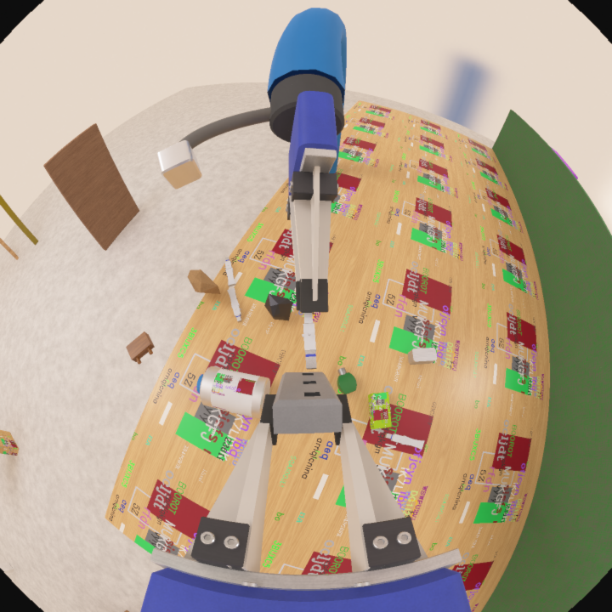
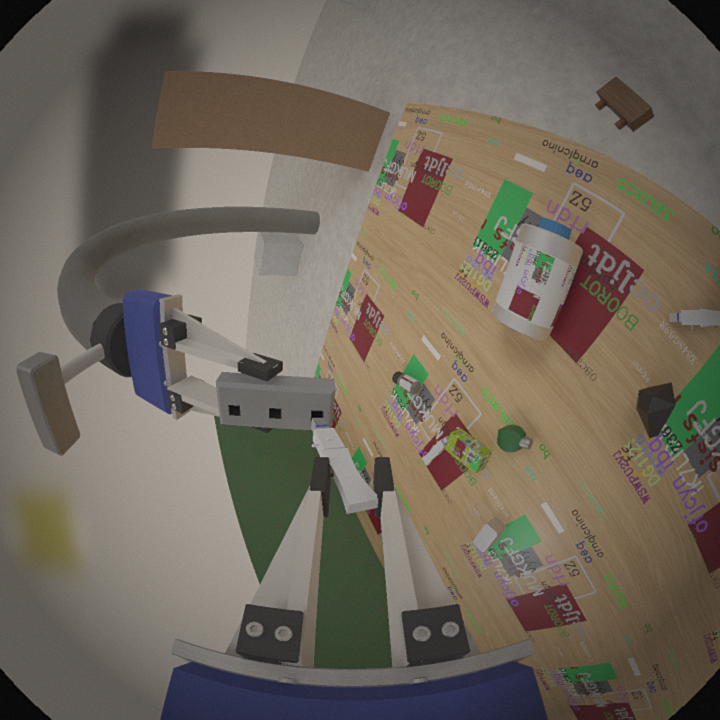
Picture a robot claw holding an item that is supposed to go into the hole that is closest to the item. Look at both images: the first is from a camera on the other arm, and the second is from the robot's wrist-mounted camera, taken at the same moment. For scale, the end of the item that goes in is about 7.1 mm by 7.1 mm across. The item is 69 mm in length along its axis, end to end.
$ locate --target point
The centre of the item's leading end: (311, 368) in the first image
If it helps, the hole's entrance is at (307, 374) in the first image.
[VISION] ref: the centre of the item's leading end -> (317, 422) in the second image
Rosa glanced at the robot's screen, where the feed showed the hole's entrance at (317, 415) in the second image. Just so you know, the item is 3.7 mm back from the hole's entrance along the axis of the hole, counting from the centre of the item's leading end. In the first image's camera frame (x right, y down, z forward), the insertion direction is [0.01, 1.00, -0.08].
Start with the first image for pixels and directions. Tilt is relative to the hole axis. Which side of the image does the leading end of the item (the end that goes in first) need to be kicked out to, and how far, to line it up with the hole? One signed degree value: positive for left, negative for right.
2°
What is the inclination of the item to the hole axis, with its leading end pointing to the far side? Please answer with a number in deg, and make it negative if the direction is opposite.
-15
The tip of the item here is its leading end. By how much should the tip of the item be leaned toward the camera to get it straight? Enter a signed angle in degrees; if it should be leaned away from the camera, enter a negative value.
-15°
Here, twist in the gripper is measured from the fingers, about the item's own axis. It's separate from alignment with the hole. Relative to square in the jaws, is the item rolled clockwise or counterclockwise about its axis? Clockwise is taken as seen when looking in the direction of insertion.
clockwise
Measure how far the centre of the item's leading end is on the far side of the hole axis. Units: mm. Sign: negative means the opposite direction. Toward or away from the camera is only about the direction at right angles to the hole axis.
0.2
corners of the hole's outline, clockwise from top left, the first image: (302, 373), (313, 372), (313, 375), (302, 375)
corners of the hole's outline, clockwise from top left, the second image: (311, 410), (323, 410), (323, 421), (310, 420)
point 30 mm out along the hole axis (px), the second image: (317, 446)
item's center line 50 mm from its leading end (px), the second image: (347, 477)
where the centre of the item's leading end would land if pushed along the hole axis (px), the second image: (317, 419)
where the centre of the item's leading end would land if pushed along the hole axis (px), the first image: (311, 373)
